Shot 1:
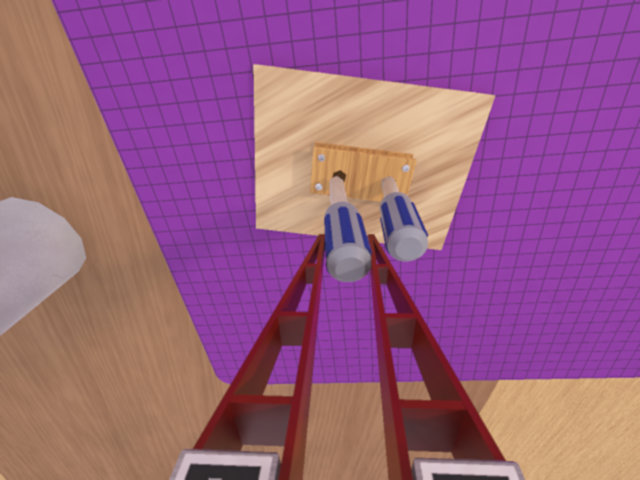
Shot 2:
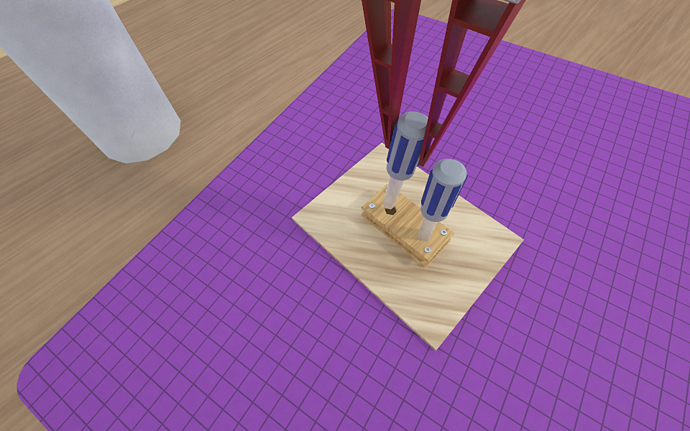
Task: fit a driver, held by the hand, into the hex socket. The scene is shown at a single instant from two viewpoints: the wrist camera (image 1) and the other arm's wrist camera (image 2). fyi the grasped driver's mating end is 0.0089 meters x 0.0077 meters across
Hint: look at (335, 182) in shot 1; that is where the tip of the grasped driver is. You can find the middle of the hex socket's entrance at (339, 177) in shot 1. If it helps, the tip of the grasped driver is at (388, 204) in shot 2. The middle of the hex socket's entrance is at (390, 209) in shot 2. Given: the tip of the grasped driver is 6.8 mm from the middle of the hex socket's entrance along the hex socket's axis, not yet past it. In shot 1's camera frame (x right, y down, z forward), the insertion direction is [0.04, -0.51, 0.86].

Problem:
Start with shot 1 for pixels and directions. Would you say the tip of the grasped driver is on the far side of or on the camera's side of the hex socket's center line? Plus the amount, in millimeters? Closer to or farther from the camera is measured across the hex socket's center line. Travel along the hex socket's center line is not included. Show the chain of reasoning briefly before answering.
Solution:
Shot 1: tip at (335, 182), hex socket at (339, 177)
Shot 2: tip at (388, 204), hex socket at (390, 209)
Let g be the gap along the axis, d the offset away from shot 1's camera, and s the offset to the right in shot 1
s ≈ -1.8 mm
In shot 1 it looks 3.3 mm out along the axis: 0.33 g + 0.94 d + 0.01 s = 3.3
In shot 2 it looks 3.5 mm out along the axis: 0.52 g - 0.74 d - 0.42 s = 3.5
Solving: g = 6.9 mm, d = 1.1 mm
Final answer: 1.1 mm to the far side
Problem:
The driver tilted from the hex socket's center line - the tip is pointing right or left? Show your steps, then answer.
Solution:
Tip at (335, 182)
50 mm back along its center line: (342, 222)
If it were straight, that would be at (332, 220)
The difference has a component of 9.9 px right
At about 2.14 px/mm, that's 9.9 / 2.14 = 4.6 mm
Its tail end leans asin(4.6 / 50) = 5° that way, so its tip points left
Final answer: left
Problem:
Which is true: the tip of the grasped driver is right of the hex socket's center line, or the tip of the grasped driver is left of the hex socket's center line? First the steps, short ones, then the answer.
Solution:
Tip at (335, 182), hex socket at (339, 177)
Gap along the axis ≈ 6.8 mm
Pushed straight in, it lands at (336, 178)
Its miss has a component of 2.9 px left
Scale that way ≈ 1.61 px/mm
Offset = 2.9 / 1.61 = 1.8 mm
Final answer: left
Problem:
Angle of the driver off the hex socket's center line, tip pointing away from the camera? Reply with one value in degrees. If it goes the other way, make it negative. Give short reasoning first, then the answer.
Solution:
Tip at (335, 182)
50 mm back along its center line: (342, 222)
If it were straight, that would be at (332, 220)
The difference has a component of 0.9 px away from the camera
At about 1.9 px/mm, that's 0.9 / 1.9 = 0.5 mm
Its tail end leans asin(0.5 / 50) = 1° that way, so its tip points towards the camera
Final answer: -1
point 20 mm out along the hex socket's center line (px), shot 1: (338, 189)
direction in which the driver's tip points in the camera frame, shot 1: [-0.05, -0.53, 0.85]
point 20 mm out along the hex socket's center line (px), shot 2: (393, 194)
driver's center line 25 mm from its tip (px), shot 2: (394, 186)
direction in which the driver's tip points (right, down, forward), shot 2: [-0.03, 0.44, 0.90]
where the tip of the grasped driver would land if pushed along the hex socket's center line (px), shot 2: (388, 209)
